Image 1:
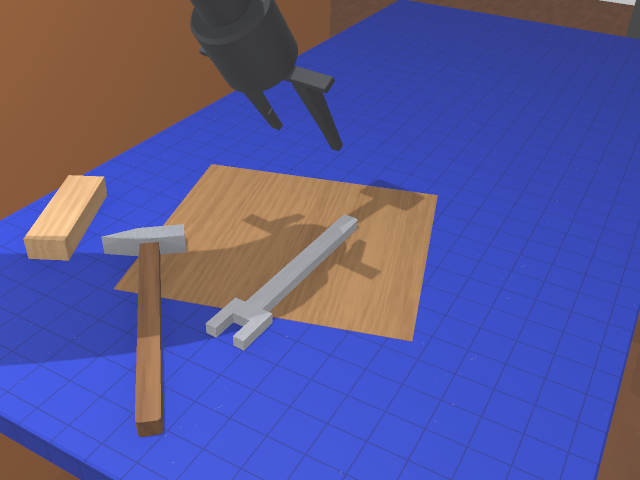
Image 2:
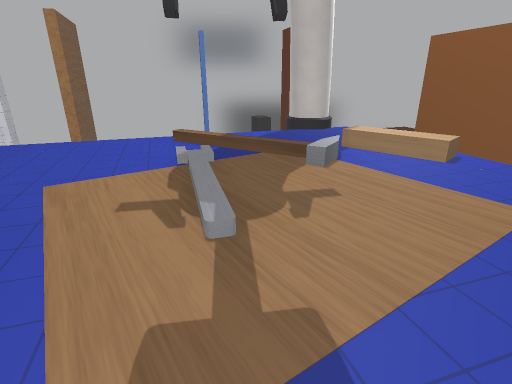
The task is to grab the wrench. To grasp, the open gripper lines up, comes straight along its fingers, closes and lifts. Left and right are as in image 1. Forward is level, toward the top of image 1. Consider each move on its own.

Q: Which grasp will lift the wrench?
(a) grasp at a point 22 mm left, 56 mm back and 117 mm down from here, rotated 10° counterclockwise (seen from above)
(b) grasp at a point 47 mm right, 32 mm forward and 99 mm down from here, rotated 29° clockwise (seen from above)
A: (a)
